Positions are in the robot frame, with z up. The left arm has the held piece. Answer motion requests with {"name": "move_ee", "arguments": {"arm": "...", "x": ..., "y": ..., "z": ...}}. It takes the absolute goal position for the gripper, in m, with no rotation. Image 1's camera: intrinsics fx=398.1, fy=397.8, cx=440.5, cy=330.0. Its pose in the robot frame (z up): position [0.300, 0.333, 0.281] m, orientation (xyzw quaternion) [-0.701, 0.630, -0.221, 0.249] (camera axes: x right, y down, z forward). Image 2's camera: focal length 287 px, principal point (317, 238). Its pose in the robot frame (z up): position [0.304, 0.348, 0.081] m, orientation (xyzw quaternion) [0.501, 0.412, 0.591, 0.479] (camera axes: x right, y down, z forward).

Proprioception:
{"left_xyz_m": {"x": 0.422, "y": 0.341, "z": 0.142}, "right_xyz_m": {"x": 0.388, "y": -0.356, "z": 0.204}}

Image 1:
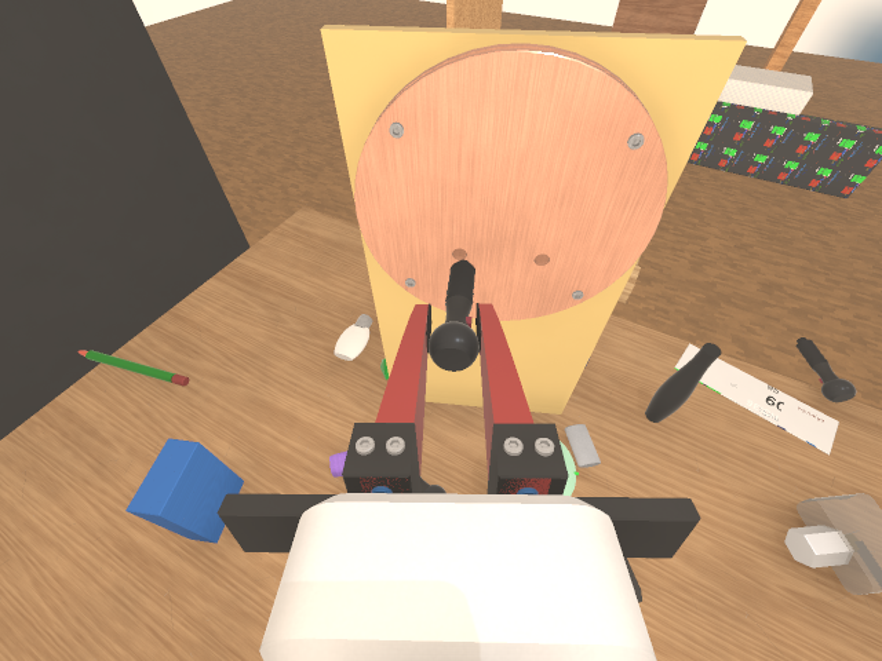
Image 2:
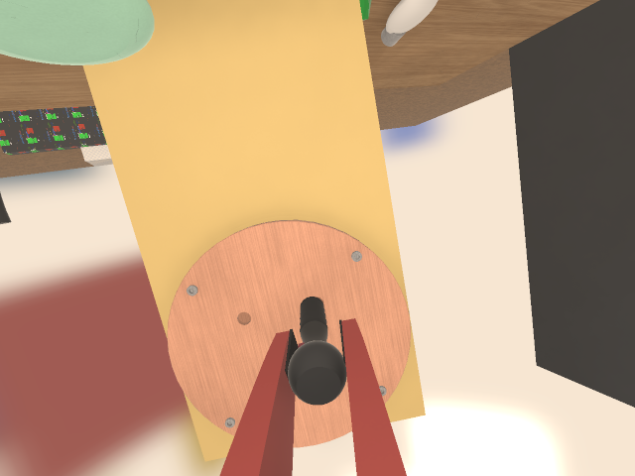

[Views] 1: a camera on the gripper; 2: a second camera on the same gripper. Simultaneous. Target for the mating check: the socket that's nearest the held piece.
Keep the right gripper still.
{"name": "move_ee", "arguments": {"arm": "right", "x": 0.388, "y": -0.356, "z": 0.204}}
